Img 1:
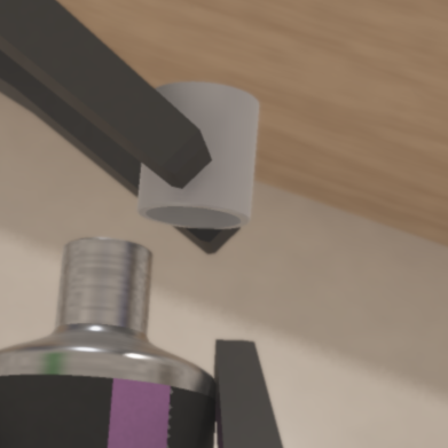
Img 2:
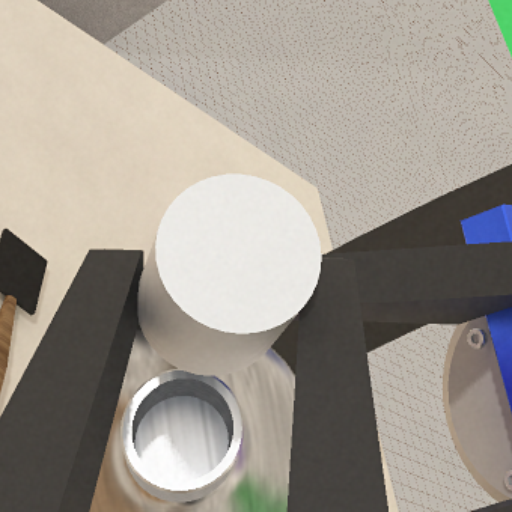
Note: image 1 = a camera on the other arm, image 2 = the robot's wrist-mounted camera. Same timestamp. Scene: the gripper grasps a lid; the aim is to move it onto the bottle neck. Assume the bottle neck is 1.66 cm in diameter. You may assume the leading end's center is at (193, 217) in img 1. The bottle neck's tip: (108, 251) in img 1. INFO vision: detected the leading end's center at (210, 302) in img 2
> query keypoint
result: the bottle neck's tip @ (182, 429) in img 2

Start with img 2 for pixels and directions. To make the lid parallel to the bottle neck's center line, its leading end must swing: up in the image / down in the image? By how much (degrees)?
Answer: Up, 3°
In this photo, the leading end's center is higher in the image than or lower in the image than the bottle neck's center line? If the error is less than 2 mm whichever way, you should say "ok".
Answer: Higher
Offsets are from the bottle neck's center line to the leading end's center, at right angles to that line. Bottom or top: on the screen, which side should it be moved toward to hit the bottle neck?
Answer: bottom
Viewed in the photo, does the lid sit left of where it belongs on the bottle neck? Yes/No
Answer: No
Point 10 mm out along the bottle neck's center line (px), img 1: (112, 200)
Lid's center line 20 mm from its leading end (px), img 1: (202, 109)
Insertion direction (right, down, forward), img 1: [-0.06, 0.95, -0.30]
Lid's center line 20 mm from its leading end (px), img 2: (237, 255)
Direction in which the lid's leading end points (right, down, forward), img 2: [-0.28, 0.41, 0.86]
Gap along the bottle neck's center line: 5.3 mm
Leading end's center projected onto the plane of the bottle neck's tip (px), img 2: (209, 311)
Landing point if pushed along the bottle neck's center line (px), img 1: (191, 245)
